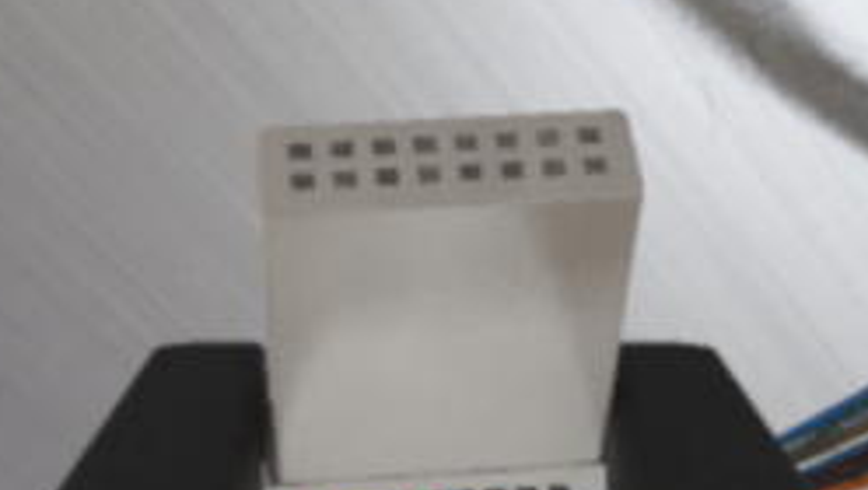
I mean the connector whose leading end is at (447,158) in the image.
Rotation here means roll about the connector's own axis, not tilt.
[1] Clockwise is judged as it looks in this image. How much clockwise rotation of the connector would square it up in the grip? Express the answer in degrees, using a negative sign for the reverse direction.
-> +6

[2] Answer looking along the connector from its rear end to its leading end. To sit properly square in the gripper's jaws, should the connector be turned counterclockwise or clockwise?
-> counterclockwise

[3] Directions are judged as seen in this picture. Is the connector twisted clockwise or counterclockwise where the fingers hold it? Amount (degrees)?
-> counterclockwise, 6°
